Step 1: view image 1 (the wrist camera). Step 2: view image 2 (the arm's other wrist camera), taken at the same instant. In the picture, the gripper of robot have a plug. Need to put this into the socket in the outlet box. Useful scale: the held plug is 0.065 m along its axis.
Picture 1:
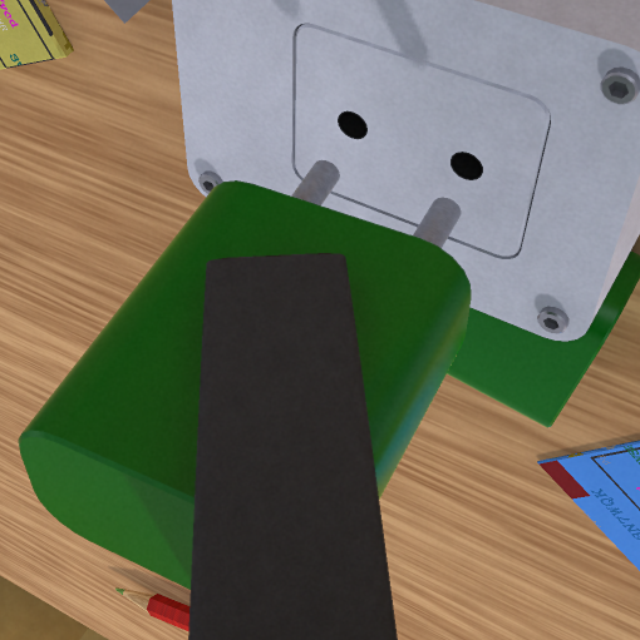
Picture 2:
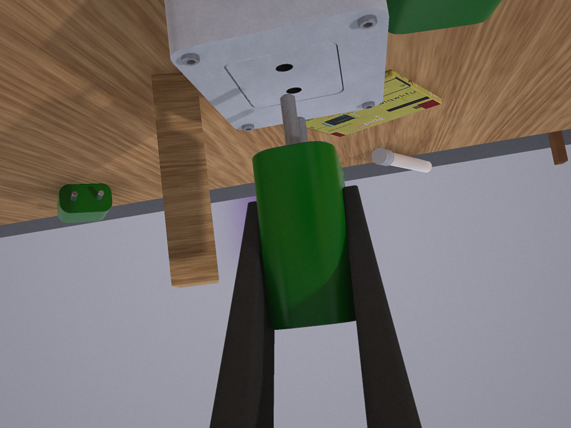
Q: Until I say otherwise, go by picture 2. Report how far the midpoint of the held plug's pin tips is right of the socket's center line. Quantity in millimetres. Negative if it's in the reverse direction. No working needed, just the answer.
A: 0

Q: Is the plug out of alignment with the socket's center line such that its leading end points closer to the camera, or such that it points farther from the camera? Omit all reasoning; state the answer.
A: Farther

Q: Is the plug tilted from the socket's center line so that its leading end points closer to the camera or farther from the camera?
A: Farther

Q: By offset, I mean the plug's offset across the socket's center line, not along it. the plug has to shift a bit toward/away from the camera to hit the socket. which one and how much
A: away, 1 mm

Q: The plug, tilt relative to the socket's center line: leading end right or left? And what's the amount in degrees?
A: 1° right

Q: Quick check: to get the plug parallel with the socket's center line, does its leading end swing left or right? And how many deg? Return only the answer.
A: 1° left
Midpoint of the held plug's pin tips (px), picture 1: (386, 188)
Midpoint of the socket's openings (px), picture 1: (408, 145)
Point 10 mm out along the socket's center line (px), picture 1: (378, 185)
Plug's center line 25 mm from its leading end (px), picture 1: (311, 303)
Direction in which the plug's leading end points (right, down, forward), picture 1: [0.49, -0.70, 0.53]
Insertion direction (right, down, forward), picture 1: [0.53, -0.68, 0.50]
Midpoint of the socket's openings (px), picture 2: (289, 79)
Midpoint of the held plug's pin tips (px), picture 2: (293, 108)
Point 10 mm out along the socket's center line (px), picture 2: (293, 110)
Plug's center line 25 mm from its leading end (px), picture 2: (303, 186)
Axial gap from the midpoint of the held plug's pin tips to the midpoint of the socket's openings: 10 mm
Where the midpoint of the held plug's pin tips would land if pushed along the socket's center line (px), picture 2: (289, 78)
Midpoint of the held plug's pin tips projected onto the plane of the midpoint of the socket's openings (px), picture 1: (416, 148)

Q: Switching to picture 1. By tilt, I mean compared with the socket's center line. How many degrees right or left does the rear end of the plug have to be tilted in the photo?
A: 3° left.

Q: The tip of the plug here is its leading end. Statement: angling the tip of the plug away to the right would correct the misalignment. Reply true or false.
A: true
